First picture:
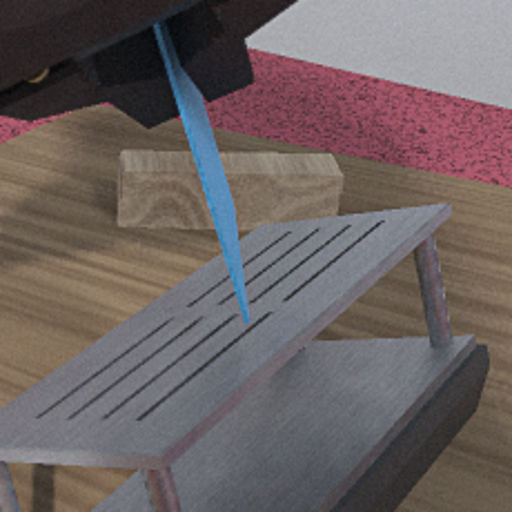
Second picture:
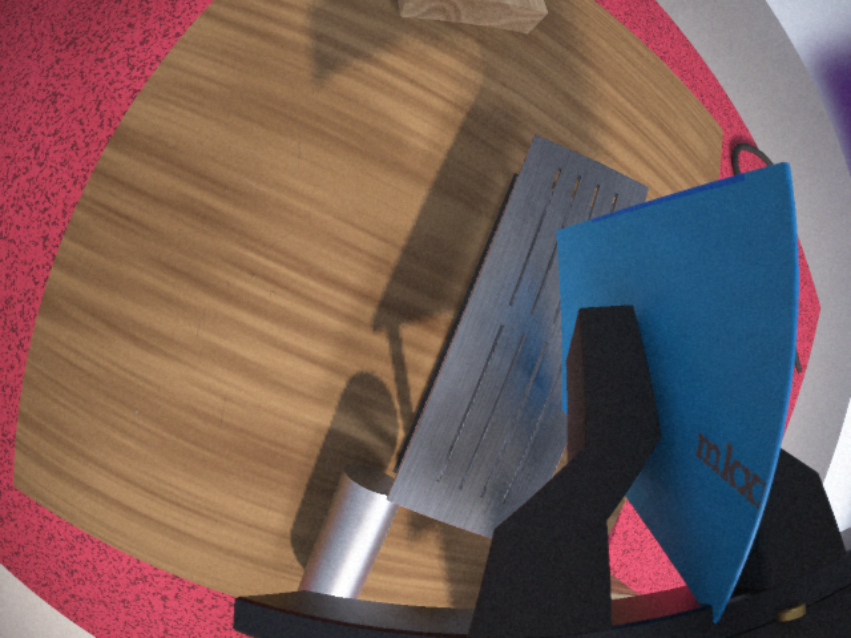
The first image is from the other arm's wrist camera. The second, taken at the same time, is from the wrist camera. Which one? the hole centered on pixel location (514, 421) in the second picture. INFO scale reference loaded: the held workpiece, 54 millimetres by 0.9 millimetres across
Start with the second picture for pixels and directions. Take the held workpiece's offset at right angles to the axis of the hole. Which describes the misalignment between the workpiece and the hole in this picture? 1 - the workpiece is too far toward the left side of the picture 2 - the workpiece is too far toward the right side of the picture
2
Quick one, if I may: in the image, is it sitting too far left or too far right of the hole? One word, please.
right
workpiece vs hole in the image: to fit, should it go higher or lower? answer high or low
low
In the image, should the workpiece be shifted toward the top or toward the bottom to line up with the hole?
Toward the bottom
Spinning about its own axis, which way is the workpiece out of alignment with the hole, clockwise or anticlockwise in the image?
It's out anticlockwise.
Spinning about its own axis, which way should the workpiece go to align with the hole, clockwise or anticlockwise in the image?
It should go clockwise.
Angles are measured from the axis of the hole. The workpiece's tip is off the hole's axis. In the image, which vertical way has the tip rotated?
Up
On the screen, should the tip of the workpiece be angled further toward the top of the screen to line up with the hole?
No
